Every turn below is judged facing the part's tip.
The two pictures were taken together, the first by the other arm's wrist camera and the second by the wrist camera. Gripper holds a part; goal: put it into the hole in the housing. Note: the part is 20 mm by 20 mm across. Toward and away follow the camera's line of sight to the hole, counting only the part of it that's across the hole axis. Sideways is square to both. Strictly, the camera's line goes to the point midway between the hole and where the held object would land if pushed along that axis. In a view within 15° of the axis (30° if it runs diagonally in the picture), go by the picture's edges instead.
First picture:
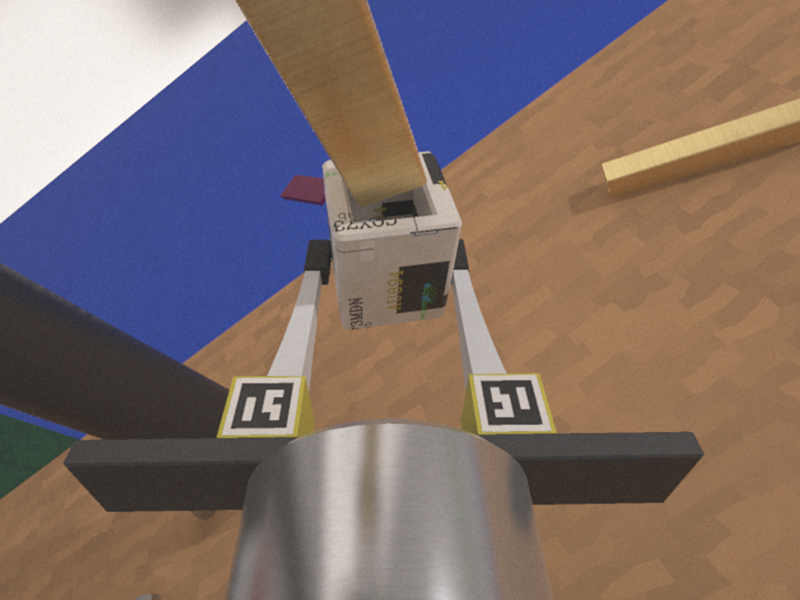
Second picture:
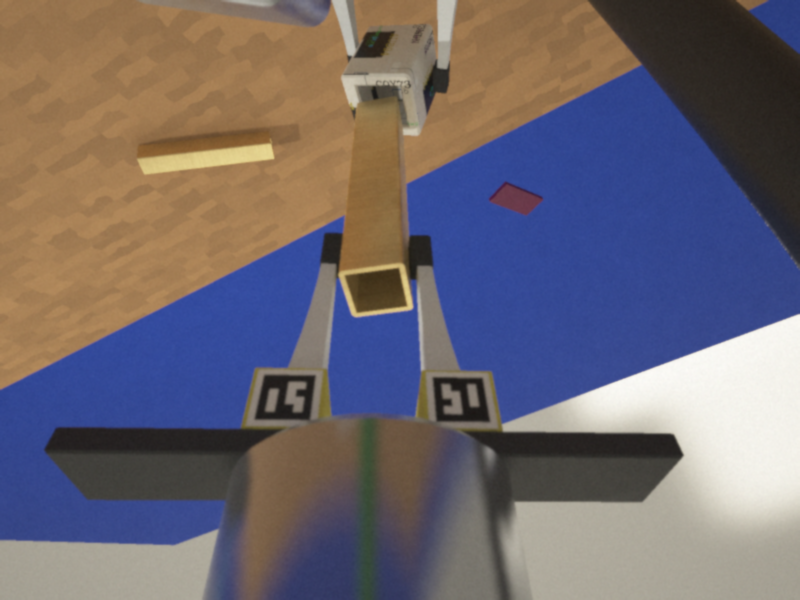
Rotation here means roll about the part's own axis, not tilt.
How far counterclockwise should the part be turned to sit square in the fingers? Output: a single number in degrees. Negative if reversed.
12
